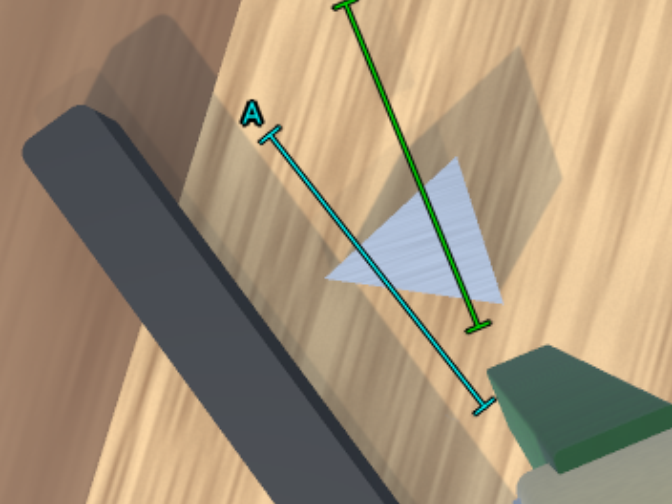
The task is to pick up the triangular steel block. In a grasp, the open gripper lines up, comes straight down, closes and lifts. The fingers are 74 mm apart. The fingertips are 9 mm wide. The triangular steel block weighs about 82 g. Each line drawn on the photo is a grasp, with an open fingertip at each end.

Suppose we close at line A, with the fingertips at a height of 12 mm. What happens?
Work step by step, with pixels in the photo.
Open fingertips: (269, 134) and (484, 406)
Way in: clear.
The fingers overlap it by 8 mm from their tips.
Width at the pads: 14 mm
Once gripped, the pads press on it about 25° from head-on.
Weight: about 82 g
Center of mass: (427, 247), 12 mm horizontally from the middle of where it's gripped
The pads can hold that.
Answer: It's held firmly, and lifts cleanly.
